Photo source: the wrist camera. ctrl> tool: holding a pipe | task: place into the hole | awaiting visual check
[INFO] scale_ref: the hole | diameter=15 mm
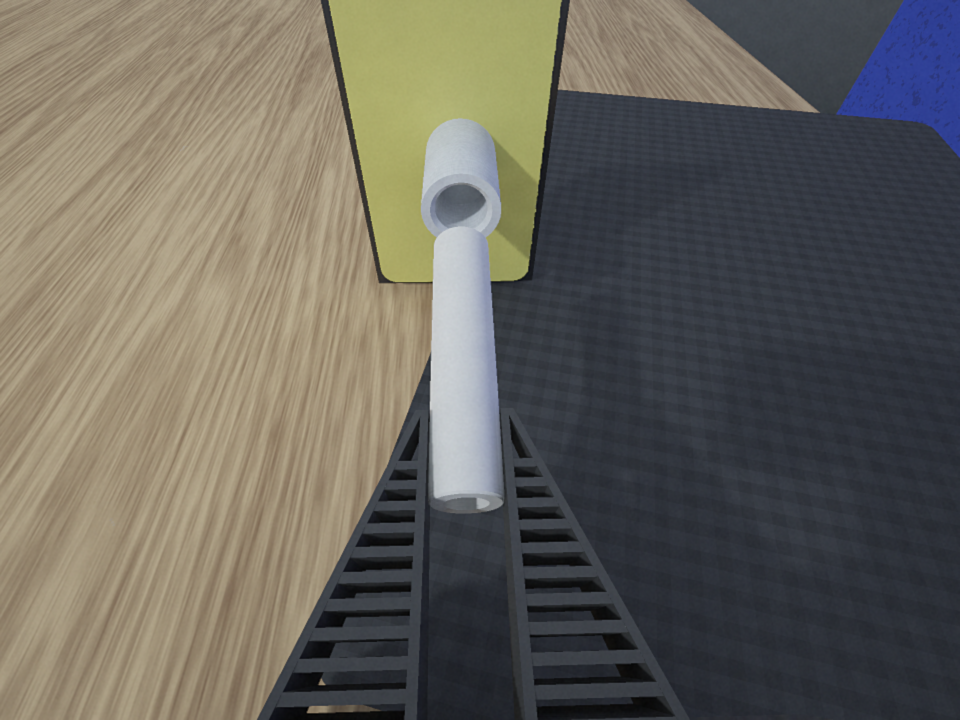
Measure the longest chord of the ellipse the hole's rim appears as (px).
53
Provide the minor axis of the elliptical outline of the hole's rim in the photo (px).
47
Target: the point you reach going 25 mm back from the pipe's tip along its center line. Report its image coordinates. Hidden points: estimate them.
(462, 325)
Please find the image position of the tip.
(461, 247)
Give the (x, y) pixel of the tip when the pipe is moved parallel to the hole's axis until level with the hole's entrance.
(460, 210)
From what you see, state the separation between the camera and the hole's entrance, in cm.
13.6 cm
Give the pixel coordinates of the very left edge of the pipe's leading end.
(434, 248)
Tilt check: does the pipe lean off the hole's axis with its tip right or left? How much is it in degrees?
0°
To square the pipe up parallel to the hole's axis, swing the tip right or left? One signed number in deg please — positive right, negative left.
0
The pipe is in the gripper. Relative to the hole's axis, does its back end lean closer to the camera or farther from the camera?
farther
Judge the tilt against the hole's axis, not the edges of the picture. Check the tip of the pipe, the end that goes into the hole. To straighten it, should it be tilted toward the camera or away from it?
Away from it
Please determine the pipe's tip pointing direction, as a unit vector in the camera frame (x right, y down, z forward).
[-0.02, -0.84, 0.54]
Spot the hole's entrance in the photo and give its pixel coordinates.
(461, 211)
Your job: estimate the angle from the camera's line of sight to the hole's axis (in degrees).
33
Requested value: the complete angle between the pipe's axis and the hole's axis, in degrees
6
